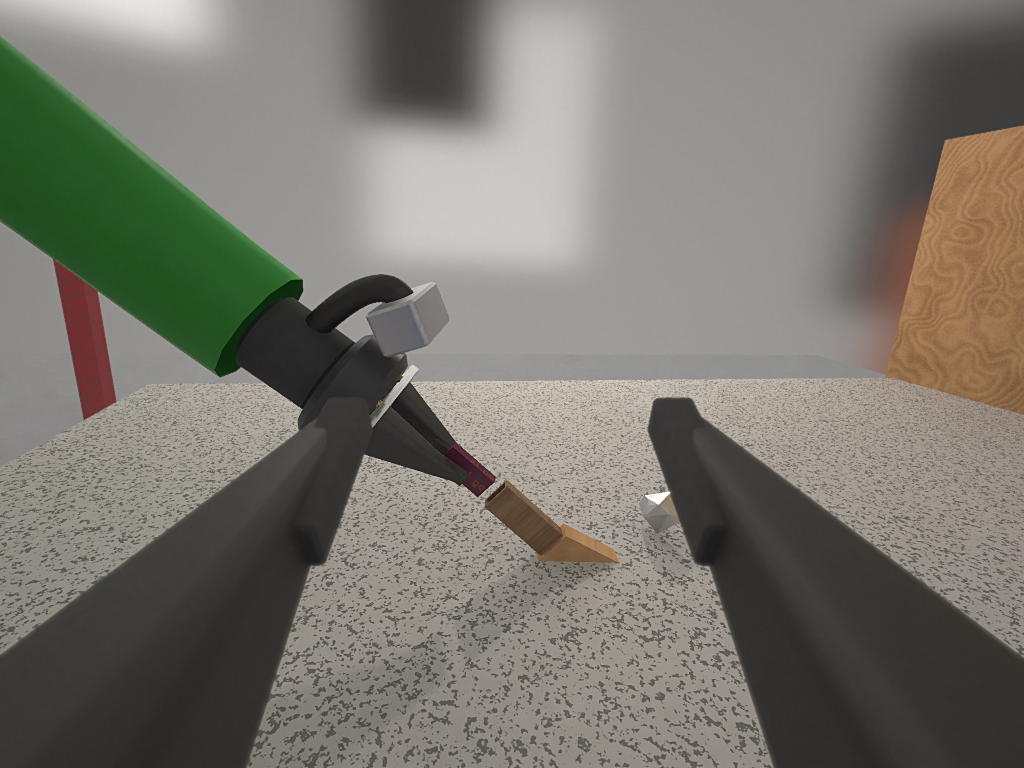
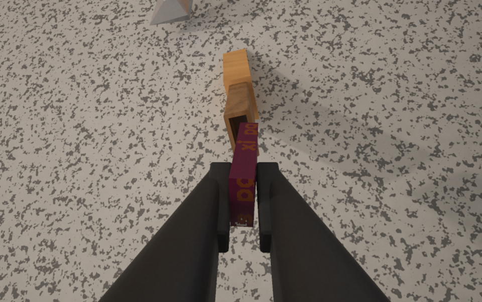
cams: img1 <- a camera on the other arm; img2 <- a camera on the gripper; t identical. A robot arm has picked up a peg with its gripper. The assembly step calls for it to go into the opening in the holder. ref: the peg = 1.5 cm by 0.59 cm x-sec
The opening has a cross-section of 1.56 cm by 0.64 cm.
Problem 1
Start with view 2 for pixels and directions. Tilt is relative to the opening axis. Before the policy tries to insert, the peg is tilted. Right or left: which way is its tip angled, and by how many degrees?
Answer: Right, 5 degrees
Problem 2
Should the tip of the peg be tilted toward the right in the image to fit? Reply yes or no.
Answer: no
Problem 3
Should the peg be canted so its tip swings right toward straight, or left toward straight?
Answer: Left
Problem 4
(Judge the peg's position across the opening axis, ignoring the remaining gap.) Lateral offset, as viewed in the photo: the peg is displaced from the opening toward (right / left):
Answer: Right
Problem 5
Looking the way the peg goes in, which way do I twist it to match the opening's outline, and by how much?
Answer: Counterclockwise, 12°
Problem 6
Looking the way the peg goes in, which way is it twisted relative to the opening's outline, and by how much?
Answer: Clockwise, 12°
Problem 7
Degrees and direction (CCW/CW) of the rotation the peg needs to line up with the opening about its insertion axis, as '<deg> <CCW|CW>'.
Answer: 12 CCW
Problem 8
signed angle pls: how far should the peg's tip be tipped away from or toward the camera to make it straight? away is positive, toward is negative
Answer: +3°
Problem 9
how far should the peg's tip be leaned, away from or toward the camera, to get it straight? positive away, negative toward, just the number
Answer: +3°
